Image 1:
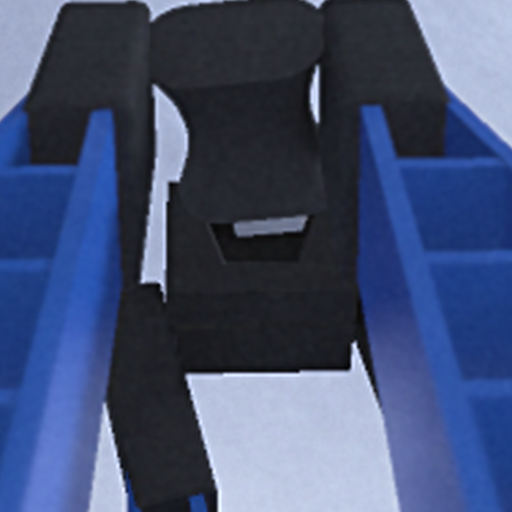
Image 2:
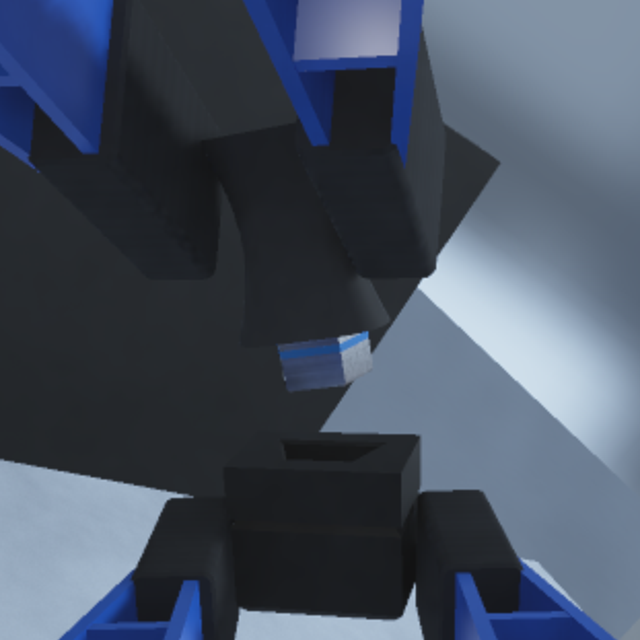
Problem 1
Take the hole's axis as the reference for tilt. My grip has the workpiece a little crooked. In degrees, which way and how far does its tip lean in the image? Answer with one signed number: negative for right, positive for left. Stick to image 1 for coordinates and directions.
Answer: -8°
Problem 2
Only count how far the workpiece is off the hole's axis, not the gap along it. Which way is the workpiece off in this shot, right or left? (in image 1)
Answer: It's off to the right.
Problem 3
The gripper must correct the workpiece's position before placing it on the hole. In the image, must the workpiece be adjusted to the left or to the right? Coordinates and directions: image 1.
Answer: To the left
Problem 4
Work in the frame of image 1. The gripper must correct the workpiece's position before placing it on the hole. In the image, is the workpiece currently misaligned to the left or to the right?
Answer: To the right
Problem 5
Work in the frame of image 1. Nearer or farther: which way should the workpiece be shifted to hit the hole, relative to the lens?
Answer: Farther
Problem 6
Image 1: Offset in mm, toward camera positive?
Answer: 4 mm
